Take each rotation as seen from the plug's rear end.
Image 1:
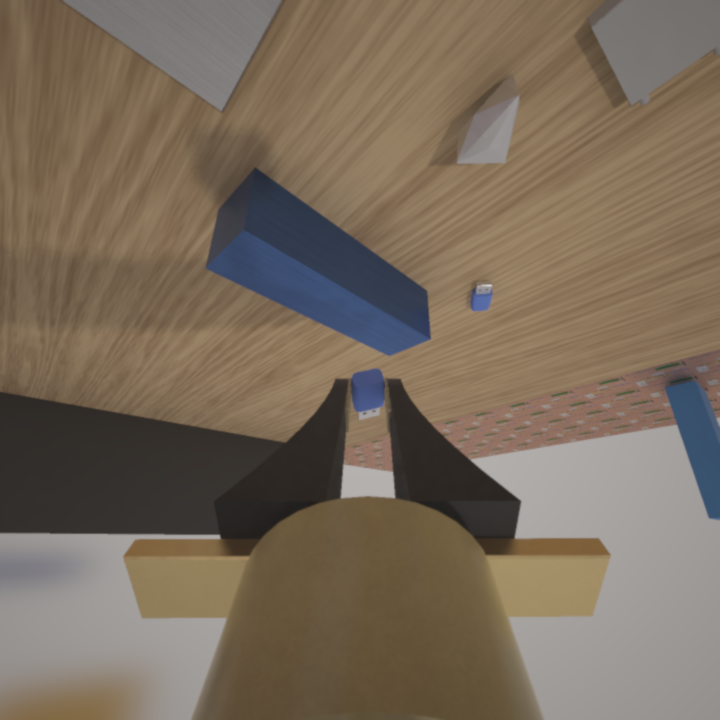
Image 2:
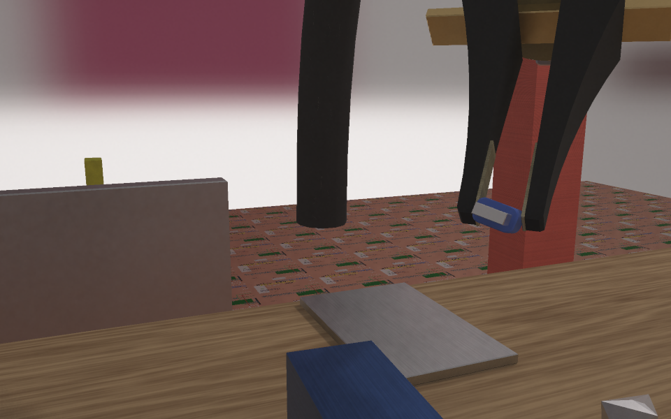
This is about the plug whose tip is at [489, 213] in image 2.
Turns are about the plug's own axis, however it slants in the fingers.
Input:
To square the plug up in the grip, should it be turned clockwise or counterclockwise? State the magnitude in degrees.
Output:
Clockwise, 15°

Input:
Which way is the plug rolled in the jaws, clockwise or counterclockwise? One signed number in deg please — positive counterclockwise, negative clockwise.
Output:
15
